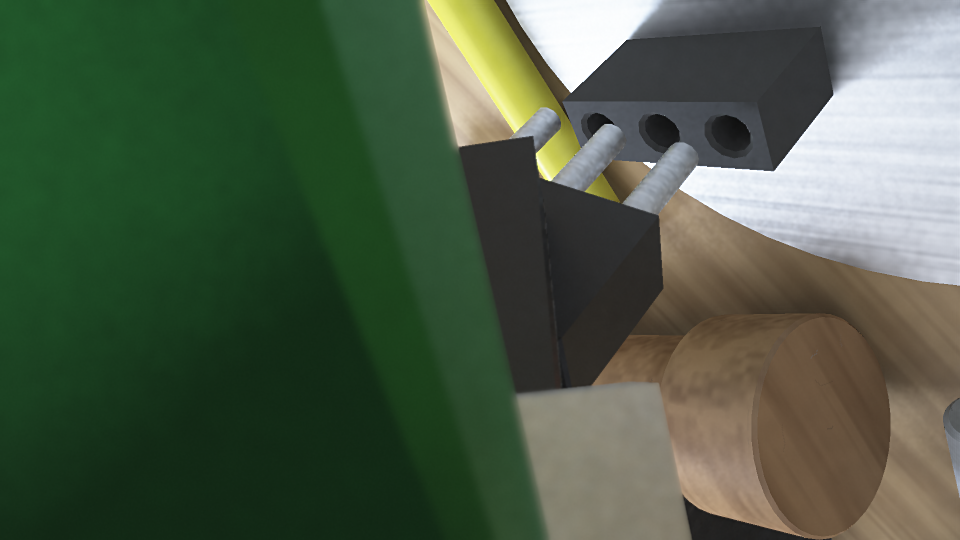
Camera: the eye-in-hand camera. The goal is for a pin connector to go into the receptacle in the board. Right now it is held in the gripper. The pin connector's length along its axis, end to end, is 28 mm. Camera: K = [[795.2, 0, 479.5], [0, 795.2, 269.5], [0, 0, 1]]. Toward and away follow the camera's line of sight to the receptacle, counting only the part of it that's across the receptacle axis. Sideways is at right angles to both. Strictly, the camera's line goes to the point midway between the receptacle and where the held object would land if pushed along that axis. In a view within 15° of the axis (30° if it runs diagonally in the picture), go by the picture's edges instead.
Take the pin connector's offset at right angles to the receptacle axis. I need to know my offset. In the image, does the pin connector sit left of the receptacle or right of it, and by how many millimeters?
Left of it, 3.3 mm
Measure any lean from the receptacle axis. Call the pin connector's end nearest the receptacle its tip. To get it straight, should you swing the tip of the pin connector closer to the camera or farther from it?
closer
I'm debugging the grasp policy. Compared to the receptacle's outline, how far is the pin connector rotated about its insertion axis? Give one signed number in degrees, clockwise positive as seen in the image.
15°
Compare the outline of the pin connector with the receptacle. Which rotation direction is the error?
Clockwise
